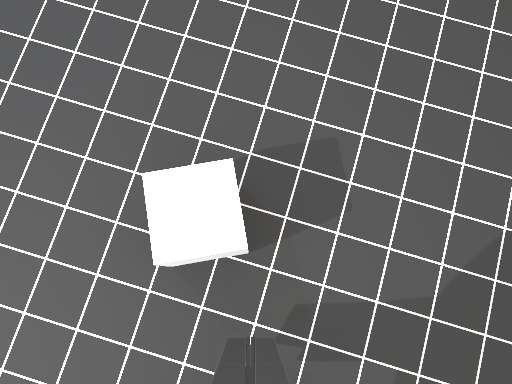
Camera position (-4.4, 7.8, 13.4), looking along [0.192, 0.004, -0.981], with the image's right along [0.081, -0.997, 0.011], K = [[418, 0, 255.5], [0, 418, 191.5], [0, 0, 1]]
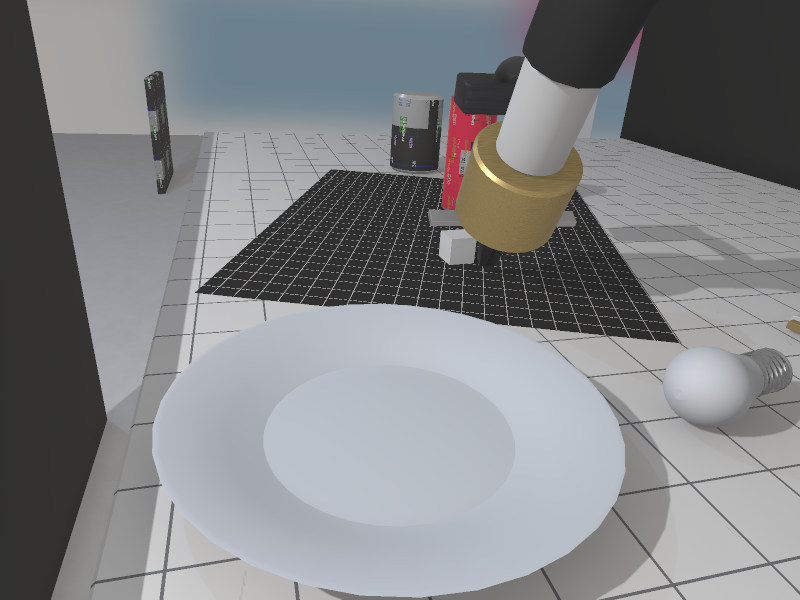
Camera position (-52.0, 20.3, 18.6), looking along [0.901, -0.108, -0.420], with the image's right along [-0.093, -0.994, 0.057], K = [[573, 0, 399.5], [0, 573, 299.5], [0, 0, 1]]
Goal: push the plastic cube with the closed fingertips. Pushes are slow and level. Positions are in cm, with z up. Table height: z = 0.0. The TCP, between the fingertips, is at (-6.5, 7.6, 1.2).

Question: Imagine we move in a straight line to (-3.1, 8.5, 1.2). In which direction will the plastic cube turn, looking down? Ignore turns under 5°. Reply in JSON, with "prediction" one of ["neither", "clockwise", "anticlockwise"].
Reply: {"prediction": "anticlockwise"}
